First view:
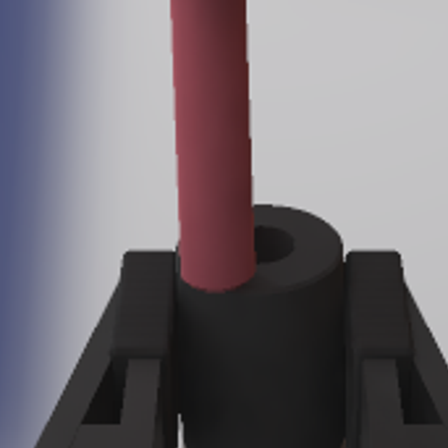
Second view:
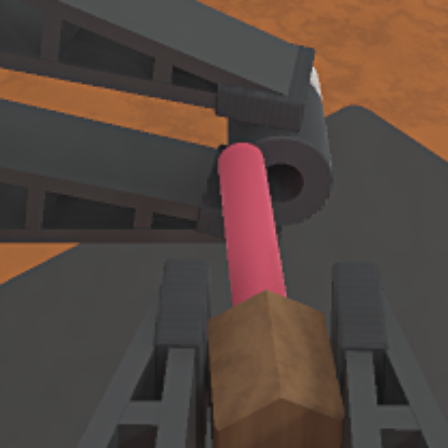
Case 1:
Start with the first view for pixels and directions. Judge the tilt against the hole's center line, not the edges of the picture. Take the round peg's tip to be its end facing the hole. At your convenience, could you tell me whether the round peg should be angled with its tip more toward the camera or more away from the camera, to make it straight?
Away
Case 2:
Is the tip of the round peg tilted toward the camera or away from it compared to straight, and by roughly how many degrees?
Toward the camera, 3.9°
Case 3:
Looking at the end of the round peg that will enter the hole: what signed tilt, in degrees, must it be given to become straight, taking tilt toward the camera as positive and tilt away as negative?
-3.9°
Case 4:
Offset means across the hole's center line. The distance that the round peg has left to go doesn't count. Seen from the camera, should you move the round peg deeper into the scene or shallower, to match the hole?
Deeper
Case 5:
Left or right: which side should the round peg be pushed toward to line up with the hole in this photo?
right
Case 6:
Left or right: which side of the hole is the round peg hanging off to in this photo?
left
